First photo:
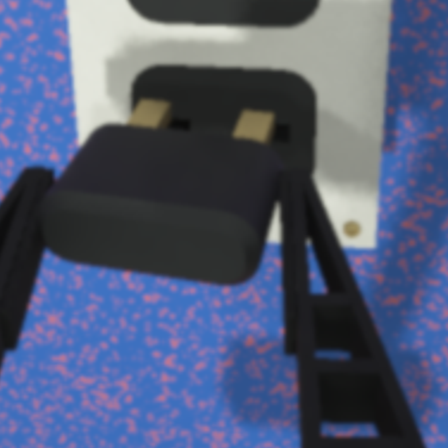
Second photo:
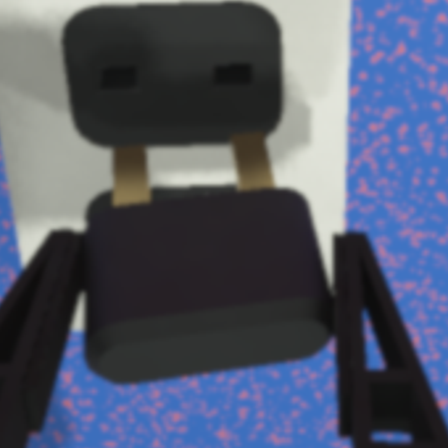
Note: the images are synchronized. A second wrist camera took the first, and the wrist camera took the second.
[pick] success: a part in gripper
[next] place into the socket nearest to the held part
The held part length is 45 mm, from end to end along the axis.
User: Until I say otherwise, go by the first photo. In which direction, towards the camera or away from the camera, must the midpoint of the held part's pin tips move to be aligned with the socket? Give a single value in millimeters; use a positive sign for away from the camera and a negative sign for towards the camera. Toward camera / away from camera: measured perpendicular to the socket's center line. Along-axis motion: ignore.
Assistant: 9.3
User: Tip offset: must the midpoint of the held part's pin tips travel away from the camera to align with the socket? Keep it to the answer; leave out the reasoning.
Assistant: yes
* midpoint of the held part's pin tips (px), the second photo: (188, 146)
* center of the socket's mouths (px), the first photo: (223, 131)
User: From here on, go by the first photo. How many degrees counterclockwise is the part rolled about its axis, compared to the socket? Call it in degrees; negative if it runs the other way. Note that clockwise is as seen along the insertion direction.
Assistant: 0
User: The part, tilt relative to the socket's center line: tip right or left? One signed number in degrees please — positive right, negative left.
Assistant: 8
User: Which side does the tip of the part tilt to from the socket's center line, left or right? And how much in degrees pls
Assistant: right, 8°
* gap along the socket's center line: 8.3 mm
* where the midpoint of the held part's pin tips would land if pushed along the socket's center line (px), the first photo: (211, 92)
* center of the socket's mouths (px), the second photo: (174, 77)
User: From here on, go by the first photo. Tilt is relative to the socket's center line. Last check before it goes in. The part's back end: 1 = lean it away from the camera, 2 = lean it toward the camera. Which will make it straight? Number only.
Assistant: 1
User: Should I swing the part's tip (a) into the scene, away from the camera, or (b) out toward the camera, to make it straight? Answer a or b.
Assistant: b
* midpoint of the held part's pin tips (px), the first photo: (207, 113)
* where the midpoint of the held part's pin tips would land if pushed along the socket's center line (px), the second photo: (190, 119)
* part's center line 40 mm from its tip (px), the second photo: (211, 323)
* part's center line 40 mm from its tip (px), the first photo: (151, 227)
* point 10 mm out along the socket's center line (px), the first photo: (218, 158)
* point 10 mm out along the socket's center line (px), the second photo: (172, 108)
